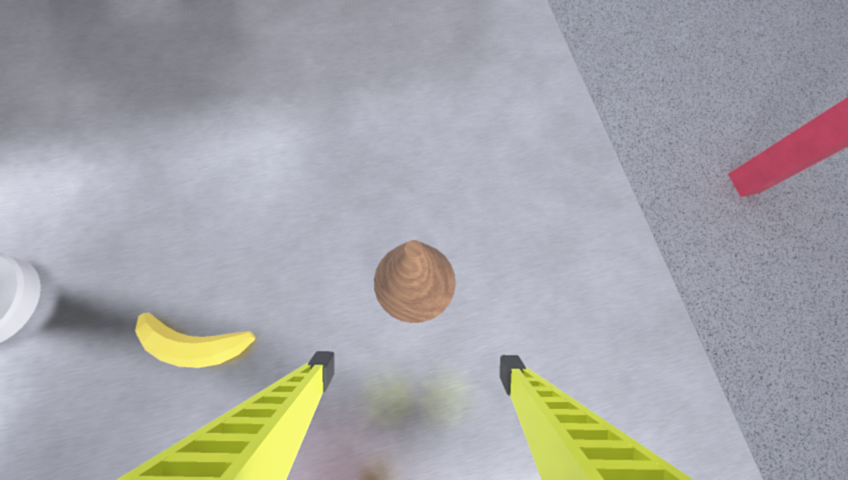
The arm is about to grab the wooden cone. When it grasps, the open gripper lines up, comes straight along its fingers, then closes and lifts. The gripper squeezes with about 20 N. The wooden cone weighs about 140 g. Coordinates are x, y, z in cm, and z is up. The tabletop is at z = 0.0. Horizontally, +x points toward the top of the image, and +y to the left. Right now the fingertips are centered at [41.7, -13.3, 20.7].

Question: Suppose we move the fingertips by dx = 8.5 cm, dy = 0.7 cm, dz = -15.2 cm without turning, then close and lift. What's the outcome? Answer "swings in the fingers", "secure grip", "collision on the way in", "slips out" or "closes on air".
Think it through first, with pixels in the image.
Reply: Open fingertips: [369, 264] and [450, 266]
Their height above the table: 5.5 cm
Way in: clear.
The fingers overlap it by 3.9 cm from their tips.
Width at the pads: 4.7 cm
Once gripped, the pads press on it about 20° from head-on.
Weight: about 140 g
Center of mass: [414, 273]
The pads can hold that.
Answer: secure grip

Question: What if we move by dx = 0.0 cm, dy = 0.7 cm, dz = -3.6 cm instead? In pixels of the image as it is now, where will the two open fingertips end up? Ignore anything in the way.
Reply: [334, 365] and [471, 367]

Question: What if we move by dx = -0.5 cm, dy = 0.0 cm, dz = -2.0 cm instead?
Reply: [342, 374] and [491, 377]

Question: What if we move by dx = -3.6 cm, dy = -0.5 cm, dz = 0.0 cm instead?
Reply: [340, 457] and [517, 460]

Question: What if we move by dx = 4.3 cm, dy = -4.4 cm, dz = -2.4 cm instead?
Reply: [434, 277] and [569, 280]
